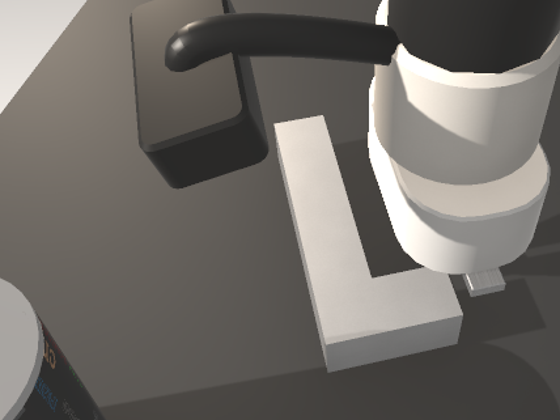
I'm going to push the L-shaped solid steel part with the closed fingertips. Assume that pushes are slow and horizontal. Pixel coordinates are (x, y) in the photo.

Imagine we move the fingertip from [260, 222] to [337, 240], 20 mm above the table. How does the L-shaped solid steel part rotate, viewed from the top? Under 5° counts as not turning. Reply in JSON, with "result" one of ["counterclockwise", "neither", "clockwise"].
{"result": "neither"}
